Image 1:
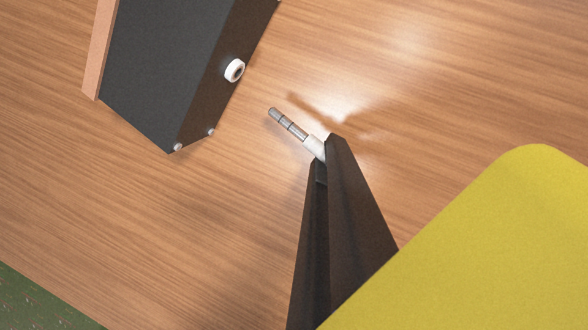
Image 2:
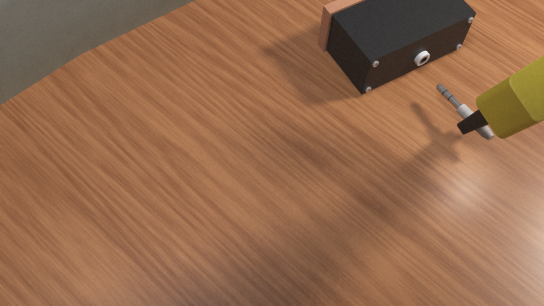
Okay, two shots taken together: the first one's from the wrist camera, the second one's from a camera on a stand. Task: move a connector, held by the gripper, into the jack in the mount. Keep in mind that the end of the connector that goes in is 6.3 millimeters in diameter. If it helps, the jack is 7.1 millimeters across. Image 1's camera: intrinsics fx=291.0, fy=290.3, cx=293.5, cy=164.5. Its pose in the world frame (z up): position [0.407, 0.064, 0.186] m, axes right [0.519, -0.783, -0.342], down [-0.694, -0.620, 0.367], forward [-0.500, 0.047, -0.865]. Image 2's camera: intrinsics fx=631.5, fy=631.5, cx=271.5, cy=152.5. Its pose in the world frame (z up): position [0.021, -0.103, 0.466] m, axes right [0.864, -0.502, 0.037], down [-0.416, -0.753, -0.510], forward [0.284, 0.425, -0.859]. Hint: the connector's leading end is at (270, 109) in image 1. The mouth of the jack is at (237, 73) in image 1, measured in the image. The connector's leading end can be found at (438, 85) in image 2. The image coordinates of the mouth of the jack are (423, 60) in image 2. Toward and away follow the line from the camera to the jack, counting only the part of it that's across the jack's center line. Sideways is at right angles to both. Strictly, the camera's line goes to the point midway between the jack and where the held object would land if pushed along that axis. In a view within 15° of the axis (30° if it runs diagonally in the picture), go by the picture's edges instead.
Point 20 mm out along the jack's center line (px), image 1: (262, 92)
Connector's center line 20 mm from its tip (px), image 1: (294, 129)
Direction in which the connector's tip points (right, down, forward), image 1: [-0.76, -0.63, 0.14]
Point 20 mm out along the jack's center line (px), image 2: (437, 75)
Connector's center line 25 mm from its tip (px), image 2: (456, 104)
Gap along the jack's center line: 29.7 mm
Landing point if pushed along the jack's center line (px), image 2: (418, 62)
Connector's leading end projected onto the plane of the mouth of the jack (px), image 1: (233, 81)

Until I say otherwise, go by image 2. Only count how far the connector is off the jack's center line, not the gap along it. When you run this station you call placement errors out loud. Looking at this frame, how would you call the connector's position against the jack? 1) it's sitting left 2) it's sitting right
1

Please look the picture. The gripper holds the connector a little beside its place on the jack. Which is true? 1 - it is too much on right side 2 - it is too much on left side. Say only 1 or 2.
2

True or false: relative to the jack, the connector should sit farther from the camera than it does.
True

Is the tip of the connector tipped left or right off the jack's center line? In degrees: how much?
4° left

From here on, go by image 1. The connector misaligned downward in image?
Yes

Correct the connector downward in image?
No

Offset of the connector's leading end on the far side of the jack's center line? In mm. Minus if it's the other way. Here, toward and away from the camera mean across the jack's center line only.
2.6

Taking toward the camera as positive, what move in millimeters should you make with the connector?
2.6 mm
